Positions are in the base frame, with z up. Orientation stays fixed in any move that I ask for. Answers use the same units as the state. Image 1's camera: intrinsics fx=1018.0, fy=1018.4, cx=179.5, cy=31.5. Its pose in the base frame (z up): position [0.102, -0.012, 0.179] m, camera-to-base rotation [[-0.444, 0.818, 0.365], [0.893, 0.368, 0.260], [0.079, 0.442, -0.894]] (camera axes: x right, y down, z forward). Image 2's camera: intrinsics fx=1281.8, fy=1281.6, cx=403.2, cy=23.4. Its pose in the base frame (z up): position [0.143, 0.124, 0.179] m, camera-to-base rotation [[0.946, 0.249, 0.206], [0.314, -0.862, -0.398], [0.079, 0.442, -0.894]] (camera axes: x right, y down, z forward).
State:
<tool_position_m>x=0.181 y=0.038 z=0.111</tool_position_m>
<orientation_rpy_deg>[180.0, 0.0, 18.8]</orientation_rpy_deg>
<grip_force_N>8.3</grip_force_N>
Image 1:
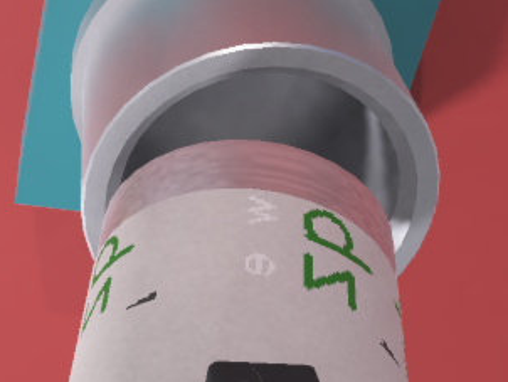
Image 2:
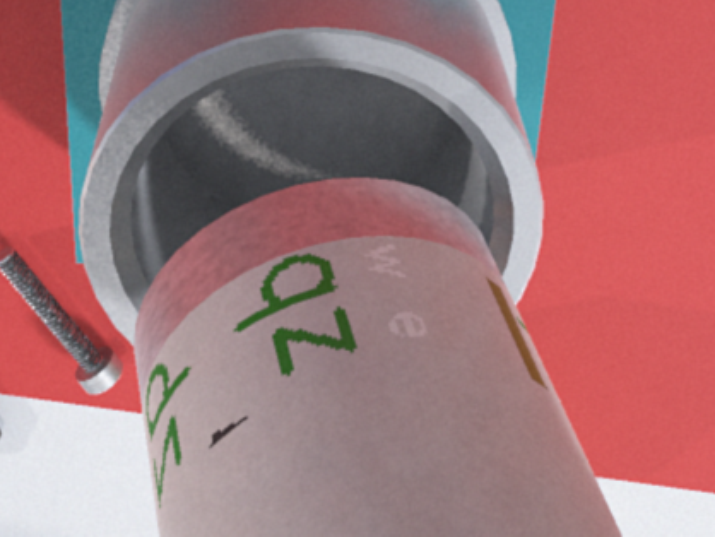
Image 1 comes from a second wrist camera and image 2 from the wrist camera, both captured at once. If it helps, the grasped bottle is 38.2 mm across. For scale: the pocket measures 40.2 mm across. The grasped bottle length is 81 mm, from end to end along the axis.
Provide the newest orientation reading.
[180.0, 0.0, 18.8]
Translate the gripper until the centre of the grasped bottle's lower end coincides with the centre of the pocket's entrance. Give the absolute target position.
x=0.180 y=0.041 z=0.103
